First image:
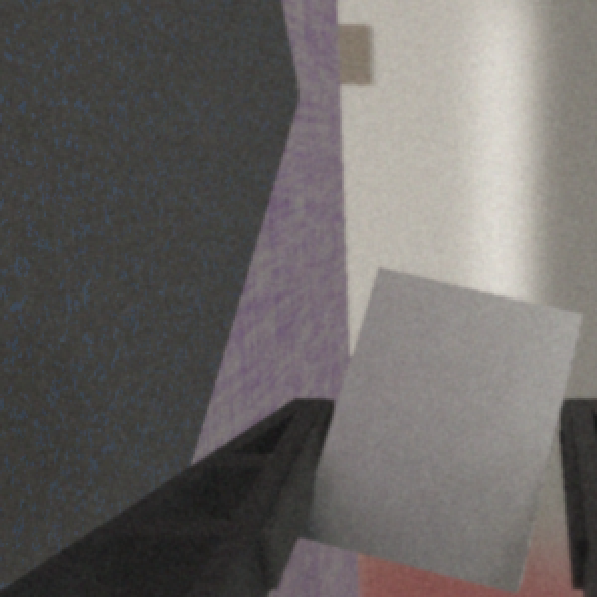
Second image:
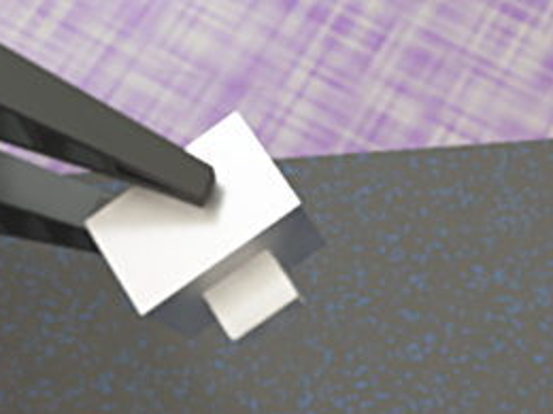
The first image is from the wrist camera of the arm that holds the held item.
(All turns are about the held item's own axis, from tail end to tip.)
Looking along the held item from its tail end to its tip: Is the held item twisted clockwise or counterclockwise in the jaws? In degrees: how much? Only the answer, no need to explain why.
Clockwise, 14°

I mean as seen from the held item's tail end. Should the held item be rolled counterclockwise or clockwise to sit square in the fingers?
Counterclockwise

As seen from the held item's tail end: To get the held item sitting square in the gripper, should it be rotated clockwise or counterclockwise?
Counterclockwise

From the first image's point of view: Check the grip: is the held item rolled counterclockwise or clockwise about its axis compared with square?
Clockwise
